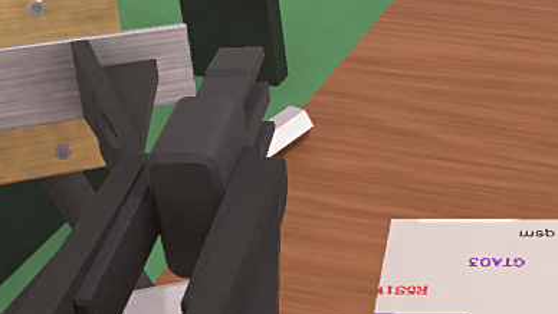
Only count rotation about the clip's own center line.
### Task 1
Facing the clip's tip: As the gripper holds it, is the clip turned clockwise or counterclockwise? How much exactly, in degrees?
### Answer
clockwise, 3°
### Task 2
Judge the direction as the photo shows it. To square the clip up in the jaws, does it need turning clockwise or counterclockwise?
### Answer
clockwise
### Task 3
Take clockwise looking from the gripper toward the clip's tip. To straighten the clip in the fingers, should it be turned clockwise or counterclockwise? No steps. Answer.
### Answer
clockwise
